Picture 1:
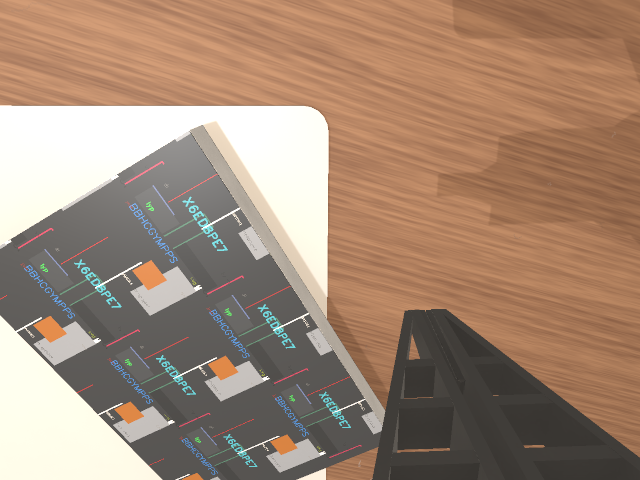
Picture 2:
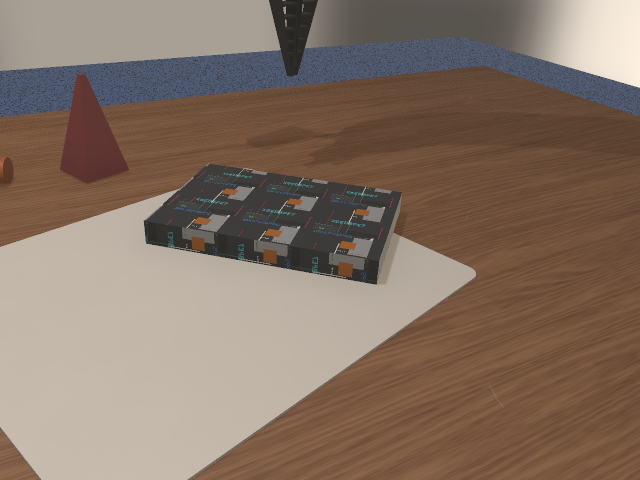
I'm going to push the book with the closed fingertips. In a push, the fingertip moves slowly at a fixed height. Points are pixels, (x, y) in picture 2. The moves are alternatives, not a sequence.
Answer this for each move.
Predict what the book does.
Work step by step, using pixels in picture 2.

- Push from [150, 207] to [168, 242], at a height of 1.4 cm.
Center of mass: [281, 216]
Looking along the push, its line passes 11.4 cm right of the center of mass.
Pushing on the right turns it counterclockwise.
Answer: It slides, and turns counterclockwise by about 20° (seen from above).

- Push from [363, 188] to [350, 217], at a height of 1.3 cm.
Center of mass: [281, 216]
Looking along the push, its line passes 6.4 cm left of the center of mass.
Pushing on the left turns it clockwise.
Answer: It slides, and turns clockwise by about 20° (seen from above).

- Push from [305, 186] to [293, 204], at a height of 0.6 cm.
Center of mass: [281, 216]
The line of the push goes through the center of mass.
That leaves almost no lever to turn it.
Answer: It slides along with almost no turn.

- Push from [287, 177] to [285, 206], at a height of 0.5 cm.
Center of mass: [281, 216]
Looking along the push, its line passes 0.3 cm left of the center of mass.
That leaves almost no lever to turn it.
Answer: It slides along with almost no turn.

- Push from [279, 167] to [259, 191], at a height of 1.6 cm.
Center of mass: [281, 216]
Looking along the push, its line passes 3.7 cm right of the center of mass.
Pushing on the right turns it counterclockwise.
Answer: It slides, and turns counterclockwise by about 10° (seen from above).

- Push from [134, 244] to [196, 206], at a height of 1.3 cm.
Center of mass: [281, 216]
Looking along the push, its line passes 8.1 cm left of the center of mass.
Pushing on the left turns it clockwise.
Answer: It slides, and turns clockwise by about 25° (seen from above).
